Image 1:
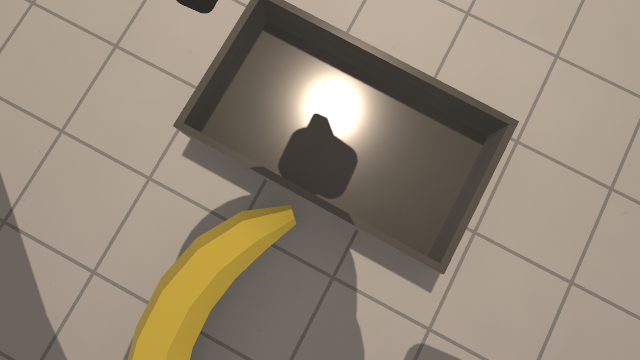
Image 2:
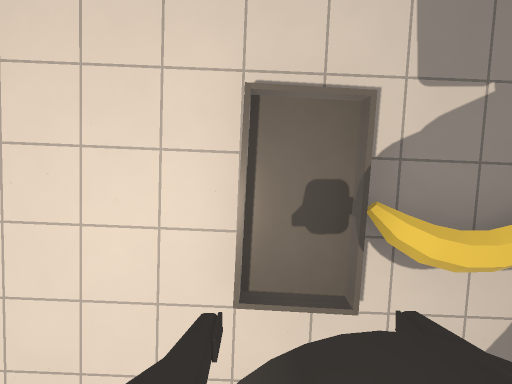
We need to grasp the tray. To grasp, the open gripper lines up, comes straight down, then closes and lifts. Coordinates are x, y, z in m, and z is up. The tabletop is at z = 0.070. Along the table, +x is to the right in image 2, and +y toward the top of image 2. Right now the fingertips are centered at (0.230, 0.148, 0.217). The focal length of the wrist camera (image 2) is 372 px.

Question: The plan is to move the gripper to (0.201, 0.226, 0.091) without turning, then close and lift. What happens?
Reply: It's held firmly, and lifts cleanly.

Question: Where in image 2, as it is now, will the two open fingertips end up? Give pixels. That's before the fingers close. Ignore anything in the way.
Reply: (195, 132) and (288, 131)

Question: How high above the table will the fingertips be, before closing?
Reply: 0.021 m

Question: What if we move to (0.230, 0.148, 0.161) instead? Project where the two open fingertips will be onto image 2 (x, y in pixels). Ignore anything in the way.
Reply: (232, 274) and (355, 273)

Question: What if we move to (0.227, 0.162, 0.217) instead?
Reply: (214, 286) and (388, 284)

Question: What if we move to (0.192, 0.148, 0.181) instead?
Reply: (149, 287) and (285, 286)

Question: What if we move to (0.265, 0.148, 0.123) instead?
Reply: (292, 255) and (395, 254)

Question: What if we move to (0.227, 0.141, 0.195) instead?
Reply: (219, 314) and (367, 313)

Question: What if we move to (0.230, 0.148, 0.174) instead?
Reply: (230, 282) and (362, 281)

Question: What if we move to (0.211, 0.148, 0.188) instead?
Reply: (185, 293) and (327, 292)

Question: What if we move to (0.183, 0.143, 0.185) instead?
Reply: (127, 300) and (266, 299)
